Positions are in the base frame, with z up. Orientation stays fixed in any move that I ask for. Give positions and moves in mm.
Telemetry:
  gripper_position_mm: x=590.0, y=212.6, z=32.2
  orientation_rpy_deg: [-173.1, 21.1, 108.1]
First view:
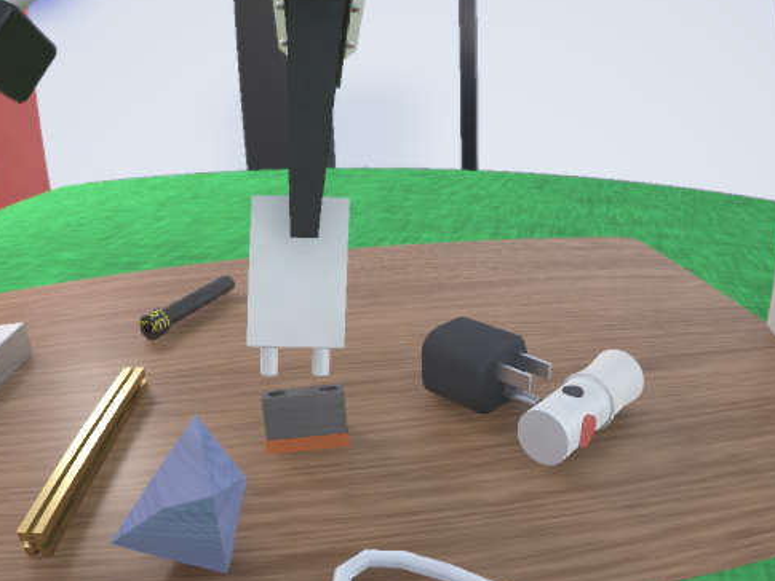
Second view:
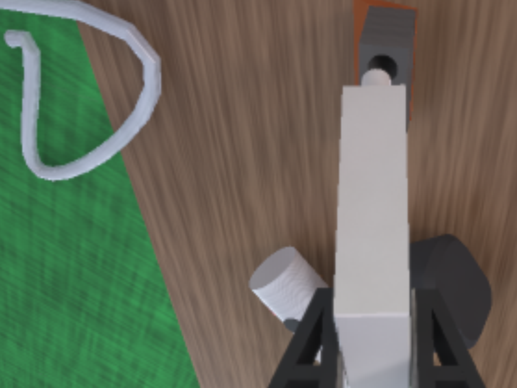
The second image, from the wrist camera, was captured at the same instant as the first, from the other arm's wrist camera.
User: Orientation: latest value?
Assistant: [-173.1, 21.1, 108.1]
